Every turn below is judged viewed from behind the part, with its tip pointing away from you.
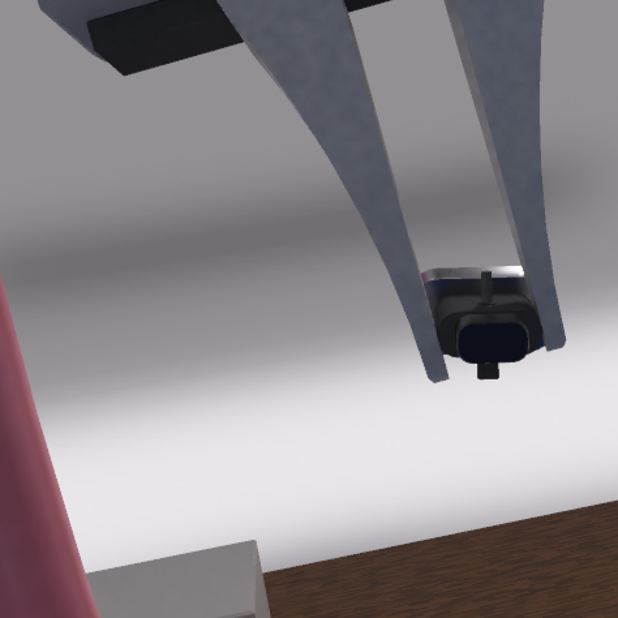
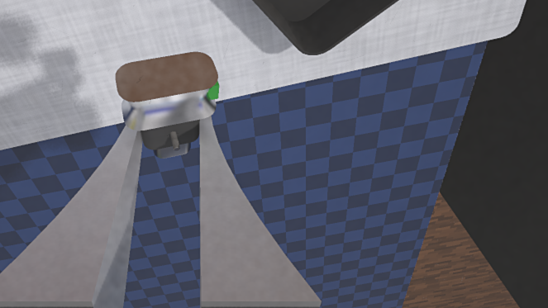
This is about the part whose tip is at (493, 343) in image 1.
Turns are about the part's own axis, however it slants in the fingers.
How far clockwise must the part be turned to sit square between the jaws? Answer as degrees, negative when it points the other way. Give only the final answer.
14
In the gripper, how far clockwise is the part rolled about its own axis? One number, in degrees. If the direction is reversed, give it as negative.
-14
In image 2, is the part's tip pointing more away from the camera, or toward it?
Away
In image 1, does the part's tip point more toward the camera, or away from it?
Toward
